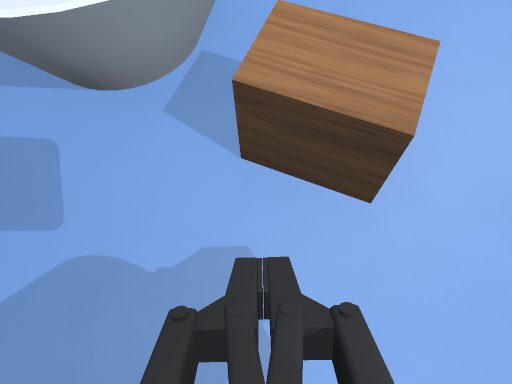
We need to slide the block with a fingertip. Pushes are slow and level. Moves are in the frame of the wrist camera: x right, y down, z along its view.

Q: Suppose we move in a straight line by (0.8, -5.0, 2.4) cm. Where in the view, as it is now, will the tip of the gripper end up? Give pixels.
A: (281, 136)

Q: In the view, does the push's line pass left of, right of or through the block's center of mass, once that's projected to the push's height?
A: Left of it

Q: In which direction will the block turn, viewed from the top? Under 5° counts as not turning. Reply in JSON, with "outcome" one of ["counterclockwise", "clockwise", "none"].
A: {"outcome": "clockwise"}

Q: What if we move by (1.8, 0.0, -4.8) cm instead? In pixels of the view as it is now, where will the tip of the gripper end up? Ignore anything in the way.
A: (352, 320)
